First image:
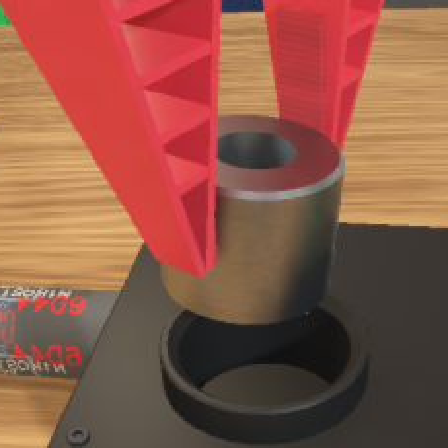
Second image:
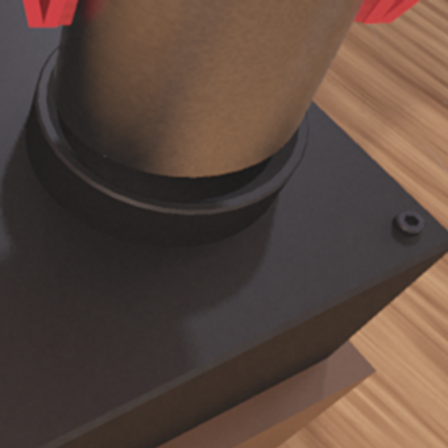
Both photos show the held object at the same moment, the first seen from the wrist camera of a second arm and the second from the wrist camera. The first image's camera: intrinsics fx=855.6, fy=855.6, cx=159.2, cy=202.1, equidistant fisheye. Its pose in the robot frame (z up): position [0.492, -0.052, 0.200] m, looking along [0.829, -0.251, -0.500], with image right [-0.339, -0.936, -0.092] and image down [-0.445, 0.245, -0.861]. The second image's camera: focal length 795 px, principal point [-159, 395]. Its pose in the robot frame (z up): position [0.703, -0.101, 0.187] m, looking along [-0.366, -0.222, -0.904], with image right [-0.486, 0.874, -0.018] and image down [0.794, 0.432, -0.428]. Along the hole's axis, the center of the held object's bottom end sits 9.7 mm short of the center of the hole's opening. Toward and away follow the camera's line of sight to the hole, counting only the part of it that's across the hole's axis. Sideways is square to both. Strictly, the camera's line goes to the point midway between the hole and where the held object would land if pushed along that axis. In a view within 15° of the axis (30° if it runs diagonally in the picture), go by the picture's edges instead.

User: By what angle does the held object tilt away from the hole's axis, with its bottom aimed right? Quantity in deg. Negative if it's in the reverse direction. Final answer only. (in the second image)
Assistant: +5
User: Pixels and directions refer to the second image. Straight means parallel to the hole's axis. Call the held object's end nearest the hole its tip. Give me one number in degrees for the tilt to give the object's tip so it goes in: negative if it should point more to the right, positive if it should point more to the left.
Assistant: +5°
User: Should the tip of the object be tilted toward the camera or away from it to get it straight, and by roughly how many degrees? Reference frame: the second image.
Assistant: Away from the camera, 2°
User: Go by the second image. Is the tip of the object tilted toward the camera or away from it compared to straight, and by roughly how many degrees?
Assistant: Toward the camera, 2°
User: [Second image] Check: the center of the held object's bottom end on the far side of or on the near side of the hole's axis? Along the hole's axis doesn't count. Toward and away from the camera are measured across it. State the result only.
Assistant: Near side
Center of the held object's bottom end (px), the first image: [245, 272]
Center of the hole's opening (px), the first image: [264, 338]
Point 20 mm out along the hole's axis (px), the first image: [261, 247]
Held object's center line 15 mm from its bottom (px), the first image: [250, 202]
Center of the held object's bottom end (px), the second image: [175, 88]
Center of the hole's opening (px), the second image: [170, 104]
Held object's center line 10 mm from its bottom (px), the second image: [198, 19]
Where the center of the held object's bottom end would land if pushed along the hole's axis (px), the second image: [150, 141]
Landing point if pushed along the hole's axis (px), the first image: [247, 314]
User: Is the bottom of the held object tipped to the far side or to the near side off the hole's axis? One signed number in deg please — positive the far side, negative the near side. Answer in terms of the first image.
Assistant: -1
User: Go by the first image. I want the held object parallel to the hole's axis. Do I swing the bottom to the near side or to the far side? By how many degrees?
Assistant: Far side, 1 degree
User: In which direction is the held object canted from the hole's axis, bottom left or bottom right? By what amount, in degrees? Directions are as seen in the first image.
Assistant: Left, 6 degrees
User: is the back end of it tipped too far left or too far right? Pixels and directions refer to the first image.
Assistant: right
